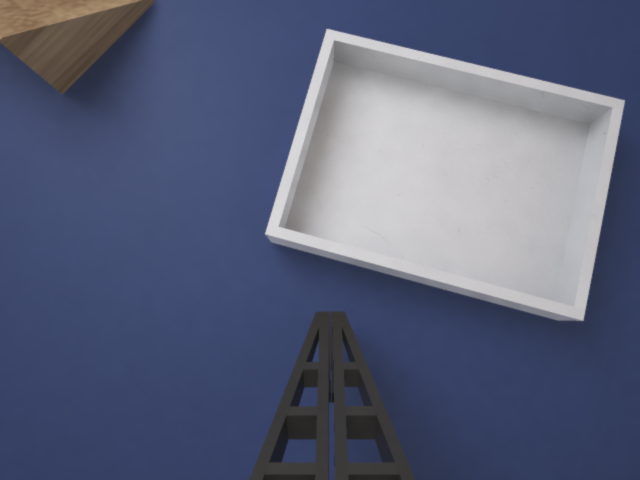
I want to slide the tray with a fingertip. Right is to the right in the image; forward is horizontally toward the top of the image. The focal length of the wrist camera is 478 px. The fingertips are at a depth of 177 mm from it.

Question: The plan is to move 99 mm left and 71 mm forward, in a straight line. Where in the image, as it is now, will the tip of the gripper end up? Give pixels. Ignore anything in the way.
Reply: [81, 135]

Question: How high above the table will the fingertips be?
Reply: 13 mm

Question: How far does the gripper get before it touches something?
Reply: All the way

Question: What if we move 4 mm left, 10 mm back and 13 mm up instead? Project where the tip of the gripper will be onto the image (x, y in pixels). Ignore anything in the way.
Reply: [320, 345]

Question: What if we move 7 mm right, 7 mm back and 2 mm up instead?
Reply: [349, 334]
